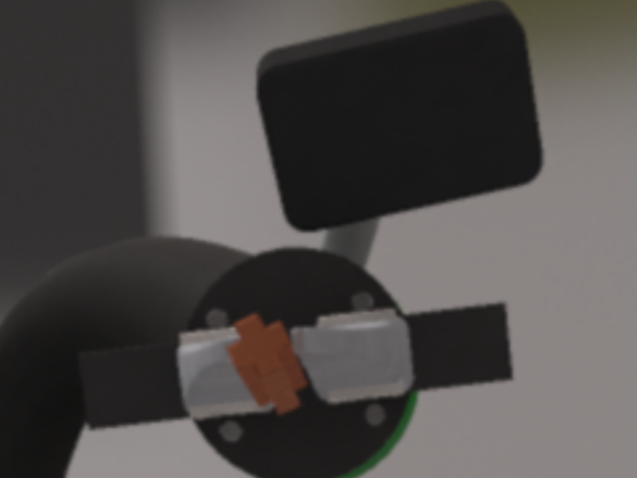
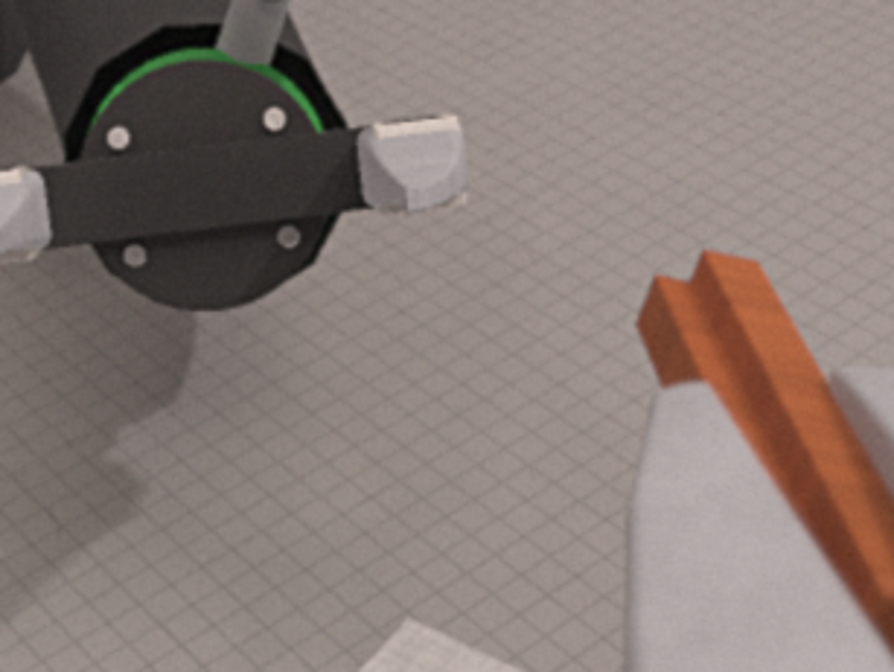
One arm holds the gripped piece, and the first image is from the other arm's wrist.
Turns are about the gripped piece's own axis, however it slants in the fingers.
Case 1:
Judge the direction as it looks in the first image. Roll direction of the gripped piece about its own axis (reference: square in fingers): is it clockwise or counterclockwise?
counterclockwise
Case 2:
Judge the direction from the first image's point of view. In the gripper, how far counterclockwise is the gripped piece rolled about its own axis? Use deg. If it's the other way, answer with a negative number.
19
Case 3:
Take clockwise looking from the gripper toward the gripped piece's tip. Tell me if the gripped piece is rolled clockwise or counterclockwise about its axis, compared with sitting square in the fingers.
clockwise
